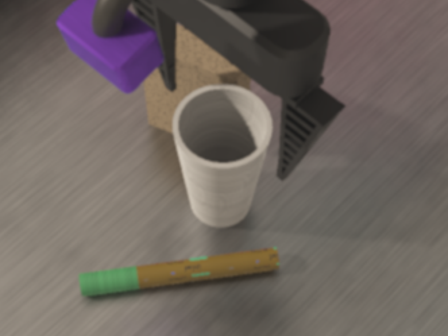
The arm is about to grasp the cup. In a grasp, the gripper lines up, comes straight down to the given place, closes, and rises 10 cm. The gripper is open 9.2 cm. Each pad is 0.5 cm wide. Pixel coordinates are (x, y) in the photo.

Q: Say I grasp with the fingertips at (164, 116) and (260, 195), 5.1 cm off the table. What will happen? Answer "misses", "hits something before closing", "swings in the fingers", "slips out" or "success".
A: success
